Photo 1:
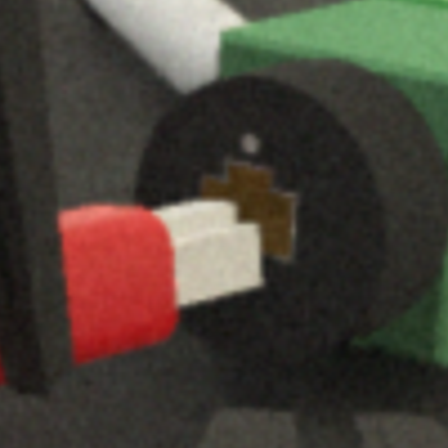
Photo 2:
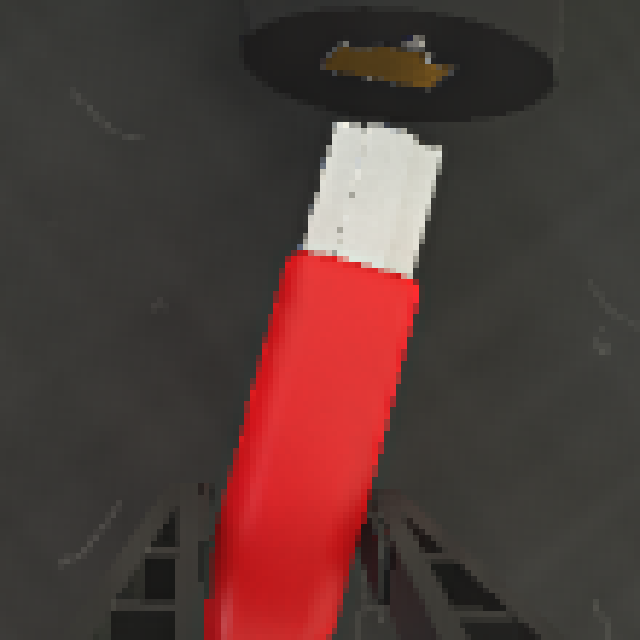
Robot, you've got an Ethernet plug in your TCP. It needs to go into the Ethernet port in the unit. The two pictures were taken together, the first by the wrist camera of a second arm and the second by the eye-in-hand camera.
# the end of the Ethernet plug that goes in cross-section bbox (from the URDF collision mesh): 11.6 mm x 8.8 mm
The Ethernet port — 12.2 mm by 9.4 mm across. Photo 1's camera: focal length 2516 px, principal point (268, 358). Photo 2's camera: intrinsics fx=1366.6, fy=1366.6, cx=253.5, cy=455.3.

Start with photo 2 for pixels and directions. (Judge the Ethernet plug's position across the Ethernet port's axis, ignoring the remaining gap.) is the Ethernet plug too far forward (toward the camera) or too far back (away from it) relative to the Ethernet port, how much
too far back, 2.5 mm
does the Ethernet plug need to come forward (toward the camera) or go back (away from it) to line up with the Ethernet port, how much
forward, 2.5 mm
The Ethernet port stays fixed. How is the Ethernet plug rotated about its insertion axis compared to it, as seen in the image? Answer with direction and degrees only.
counterclockwise 10 degrees
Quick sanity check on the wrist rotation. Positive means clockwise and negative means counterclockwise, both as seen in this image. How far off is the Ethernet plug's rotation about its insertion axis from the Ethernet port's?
-10°
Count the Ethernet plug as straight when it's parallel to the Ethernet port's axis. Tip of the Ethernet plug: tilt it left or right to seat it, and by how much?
Left by 8°
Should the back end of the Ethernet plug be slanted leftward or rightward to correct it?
It should be slanted rightward.
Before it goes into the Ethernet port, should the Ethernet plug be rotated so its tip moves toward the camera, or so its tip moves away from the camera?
It should be rotated so its tip moves toward the camera.
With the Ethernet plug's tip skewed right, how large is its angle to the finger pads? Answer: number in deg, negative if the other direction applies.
13
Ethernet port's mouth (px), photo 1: (246, 217)
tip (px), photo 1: (221, 250)
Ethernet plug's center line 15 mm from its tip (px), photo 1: (129, 273)
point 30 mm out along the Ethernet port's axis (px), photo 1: (92, 269)
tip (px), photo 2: (385, 143)
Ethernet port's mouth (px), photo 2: (386, 67)
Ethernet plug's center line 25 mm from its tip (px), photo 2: (328, 367)
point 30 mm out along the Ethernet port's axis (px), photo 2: (354, 347)
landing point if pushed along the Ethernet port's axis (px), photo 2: (393, 76)
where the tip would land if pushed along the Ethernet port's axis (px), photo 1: (256, 238)
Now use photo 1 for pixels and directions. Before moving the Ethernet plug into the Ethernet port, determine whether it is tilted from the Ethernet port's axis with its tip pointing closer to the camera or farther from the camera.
closer
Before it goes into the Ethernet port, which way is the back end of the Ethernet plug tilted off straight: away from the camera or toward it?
The back end is tilted 7° away from the camera.
